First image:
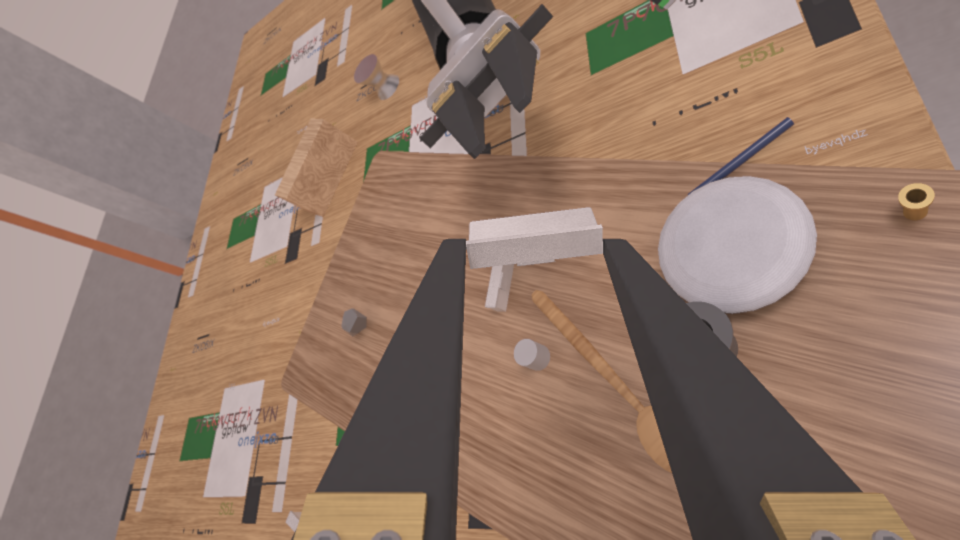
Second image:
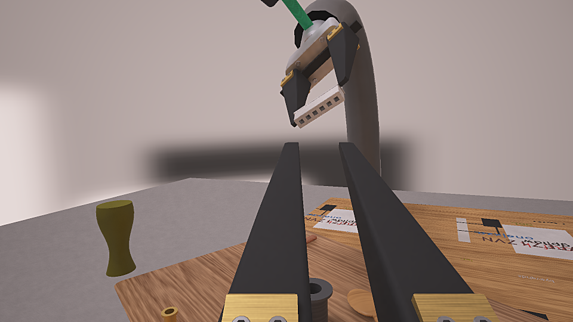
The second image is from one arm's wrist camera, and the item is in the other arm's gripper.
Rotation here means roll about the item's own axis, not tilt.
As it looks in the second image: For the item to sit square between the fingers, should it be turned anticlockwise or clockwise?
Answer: anticlockwise
